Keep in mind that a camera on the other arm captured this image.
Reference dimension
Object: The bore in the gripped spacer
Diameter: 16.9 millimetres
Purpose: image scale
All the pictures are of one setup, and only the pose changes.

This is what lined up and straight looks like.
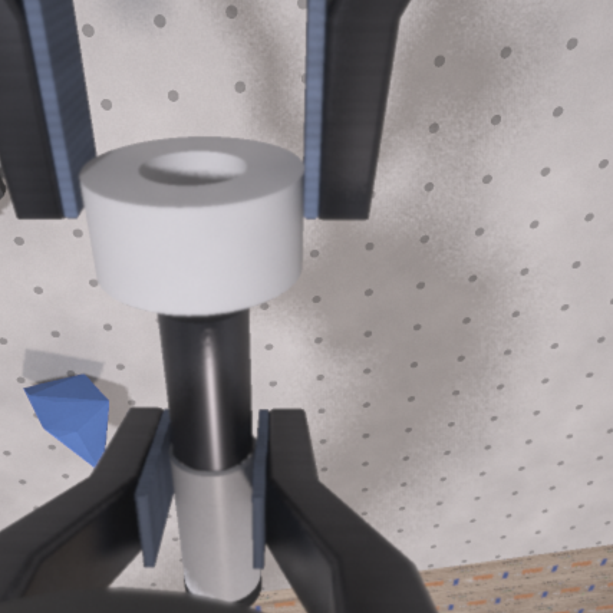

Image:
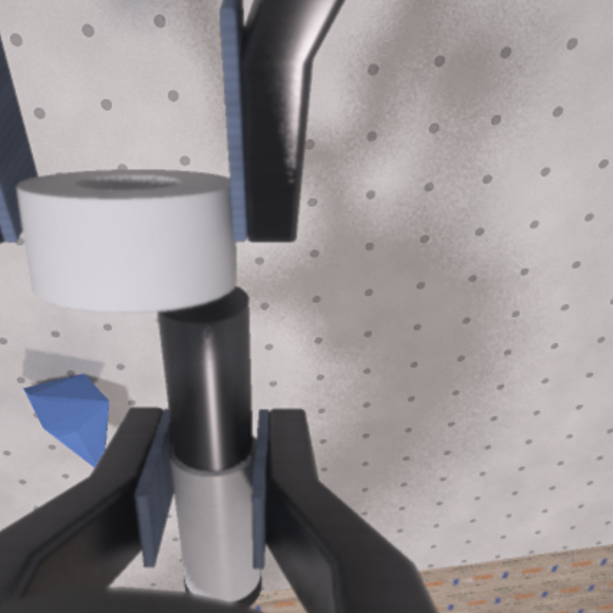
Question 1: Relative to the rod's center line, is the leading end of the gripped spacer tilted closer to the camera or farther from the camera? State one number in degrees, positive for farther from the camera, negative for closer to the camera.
-10.5
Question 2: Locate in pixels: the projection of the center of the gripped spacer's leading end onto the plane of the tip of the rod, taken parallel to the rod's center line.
[139, 300]

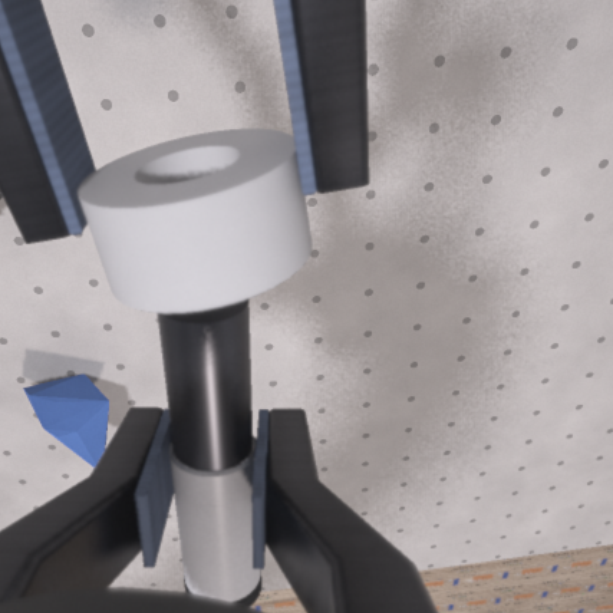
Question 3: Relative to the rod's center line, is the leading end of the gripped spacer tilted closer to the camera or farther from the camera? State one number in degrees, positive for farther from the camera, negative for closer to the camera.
-1.5
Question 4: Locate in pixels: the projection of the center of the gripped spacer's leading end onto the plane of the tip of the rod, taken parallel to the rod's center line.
[213, 300]

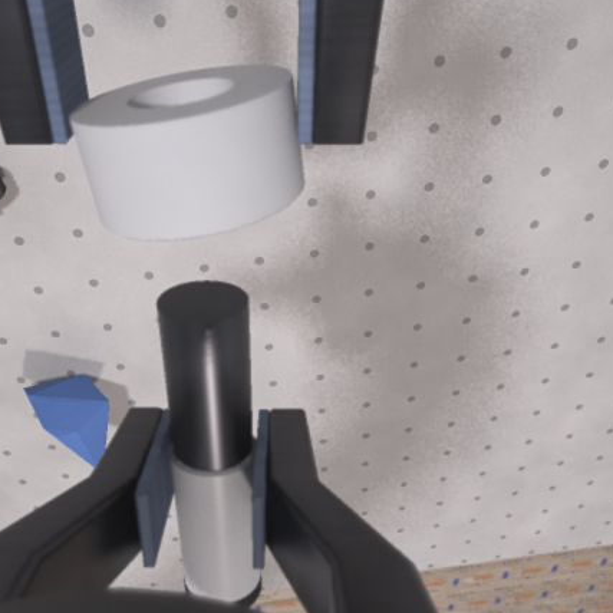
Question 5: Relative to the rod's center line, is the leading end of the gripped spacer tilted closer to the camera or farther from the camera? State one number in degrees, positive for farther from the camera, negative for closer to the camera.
-1.4
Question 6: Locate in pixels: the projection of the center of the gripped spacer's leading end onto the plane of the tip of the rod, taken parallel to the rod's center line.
[208, 286]

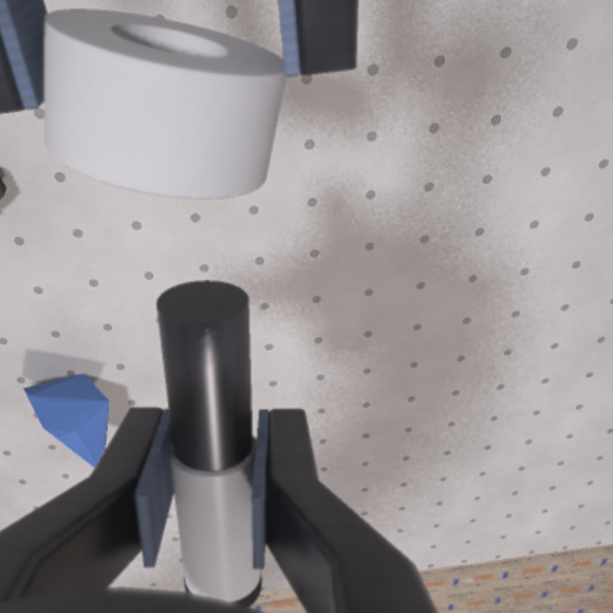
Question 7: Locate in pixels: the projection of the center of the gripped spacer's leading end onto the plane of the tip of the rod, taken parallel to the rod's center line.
[172, 293]

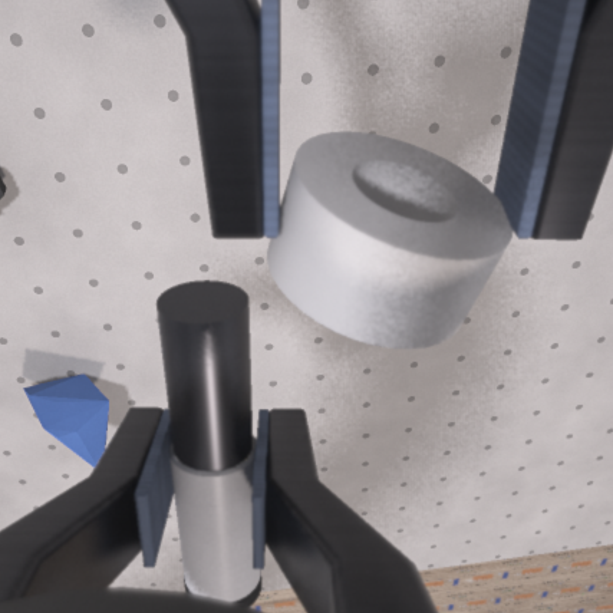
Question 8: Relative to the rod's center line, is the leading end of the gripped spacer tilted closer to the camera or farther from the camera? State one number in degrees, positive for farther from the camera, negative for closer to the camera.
9.3
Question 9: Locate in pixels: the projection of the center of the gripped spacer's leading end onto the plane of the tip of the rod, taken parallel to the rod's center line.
[364, 308]

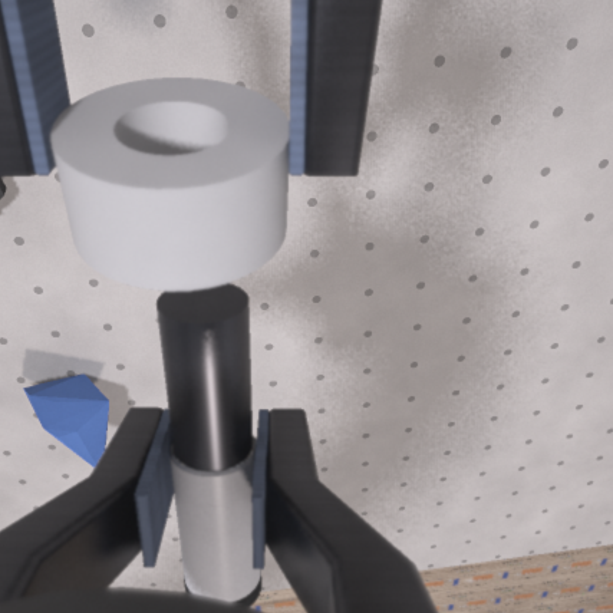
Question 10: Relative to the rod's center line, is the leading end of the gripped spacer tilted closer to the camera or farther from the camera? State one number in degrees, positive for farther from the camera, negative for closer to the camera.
11.0
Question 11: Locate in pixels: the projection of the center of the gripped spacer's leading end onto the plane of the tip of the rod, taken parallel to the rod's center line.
[187, 300]

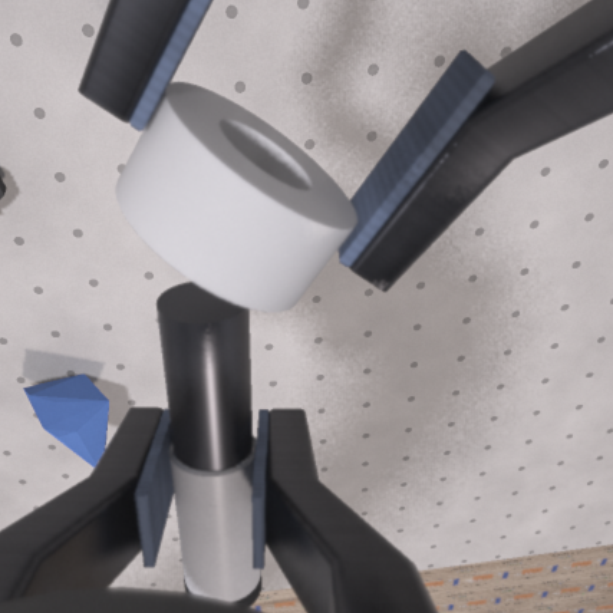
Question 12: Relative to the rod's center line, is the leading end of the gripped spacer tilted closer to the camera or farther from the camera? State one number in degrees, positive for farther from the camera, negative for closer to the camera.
4.6
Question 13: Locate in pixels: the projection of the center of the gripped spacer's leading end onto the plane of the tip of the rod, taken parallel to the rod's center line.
[215, 302]
